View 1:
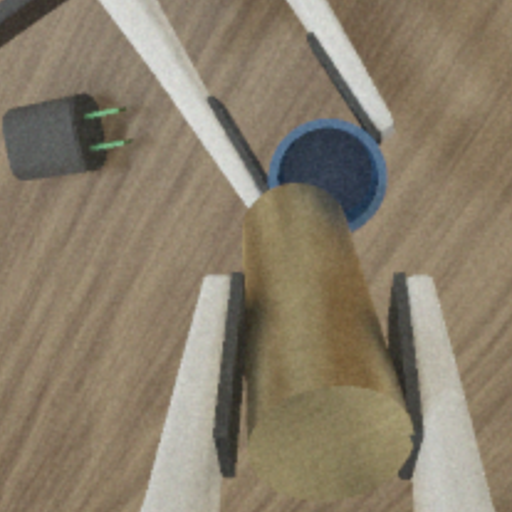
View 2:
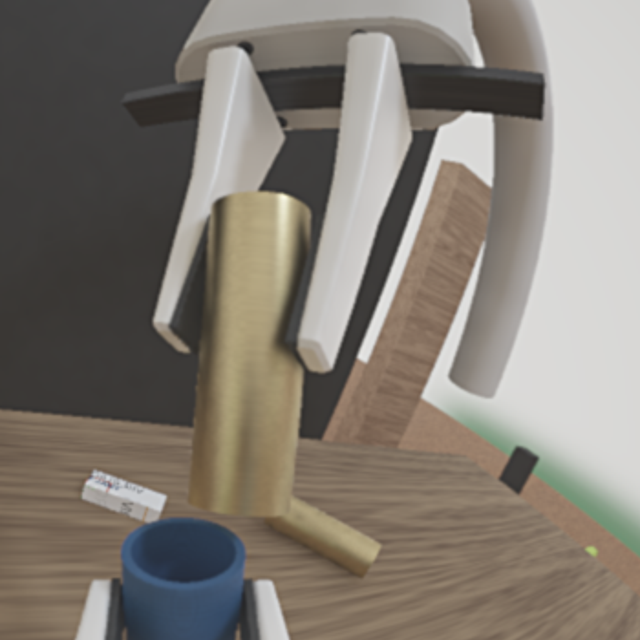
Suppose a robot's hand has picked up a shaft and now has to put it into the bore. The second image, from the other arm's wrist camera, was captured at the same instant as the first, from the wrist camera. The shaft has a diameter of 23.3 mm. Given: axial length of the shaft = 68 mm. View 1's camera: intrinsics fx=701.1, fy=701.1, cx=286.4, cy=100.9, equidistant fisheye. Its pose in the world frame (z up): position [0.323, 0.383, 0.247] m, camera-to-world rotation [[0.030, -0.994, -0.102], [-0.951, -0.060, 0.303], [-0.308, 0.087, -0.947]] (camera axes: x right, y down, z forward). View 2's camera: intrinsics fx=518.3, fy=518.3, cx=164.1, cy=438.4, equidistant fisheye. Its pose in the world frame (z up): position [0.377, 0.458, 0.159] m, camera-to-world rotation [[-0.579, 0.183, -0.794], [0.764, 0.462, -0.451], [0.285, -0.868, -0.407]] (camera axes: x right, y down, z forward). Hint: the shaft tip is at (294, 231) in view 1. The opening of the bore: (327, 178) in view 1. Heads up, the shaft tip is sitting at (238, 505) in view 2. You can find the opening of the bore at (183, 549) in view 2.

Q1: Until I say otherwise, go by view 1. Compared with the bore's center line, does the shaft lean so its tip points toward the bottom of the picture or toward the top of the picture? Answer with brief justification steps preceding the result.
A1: Tip at (294, 231)
50 mm back along its center line: (318, 370)
If it were straight, that would be at (279, 277)
The difference has a component of 97.8 px toward the bottom of the picture
At about 6.09 px/mm, that's 97.8 / 6.09 = 16.1 mm
Its tail end leans asin(16.1 / 50) = 19° that way, so its tip points toward the top of the picture
=> up
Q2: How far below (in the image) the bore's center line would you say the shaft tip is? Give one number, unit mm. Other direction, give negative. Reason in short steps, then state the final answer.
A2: Tip at (294, 231), bore at (327, 178)
Gap along the axis ≈ 8.3 mm
Pushed straight in, it lands at (296, 226)
Its miss has a component of 47.9 px toward the bottom of the picture
Scale that way ≈ 4.26 px/mm
Offset = 47.9 / 4.26 = 11.2 mm
=> 11.2
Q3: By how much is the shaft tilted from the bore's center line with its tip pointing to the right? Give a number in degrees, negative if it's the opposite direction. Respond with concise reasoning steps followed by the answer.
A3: Tip at (294, 231)
50 mm back along its center line: (318, 370)
If it were straight, that would be at (279, 277)
The difference has a component of 38.5 px to the right
At about 6.45 px/mm, that's 38.5 / 6.45 = 6.0 mm
Its tail end leans asin(6.0 / 50) = 7° that way, so its tip points to the left
=> -7
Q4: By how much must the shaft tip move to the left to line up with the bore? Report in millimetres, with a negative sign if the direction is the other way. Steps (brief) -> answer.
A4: Tip at (294, 231), bore at (327, 178)
Gap along the axis ≈ 8.3 mm
Pushed straight in, it lands at (296, 226)
Its miss has a component of 31.4 px to the left
Scale that way ≈ 4.29 px/mm
Offset = 31.4 / 4.29 = 7.3 mm
=> -7.3
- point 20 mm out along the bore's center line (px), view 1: (328, 184)
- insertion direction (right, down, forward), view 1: [0.06, 0.04, 1.00]
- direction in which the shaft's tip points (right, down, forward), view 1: [-0.07, -0.28, 0.96]
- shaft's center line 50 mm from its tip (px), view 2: (256, 284)
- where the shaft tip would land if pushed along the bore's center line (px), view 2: (235, 536)
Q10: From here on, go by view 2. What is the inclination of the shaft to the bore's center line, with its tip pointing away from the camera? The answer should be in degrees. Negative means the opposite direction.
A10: -20
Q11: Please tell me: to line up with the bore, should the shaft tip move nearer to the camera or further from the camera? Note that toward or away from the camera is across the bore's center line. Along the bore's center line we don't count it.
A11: nearer
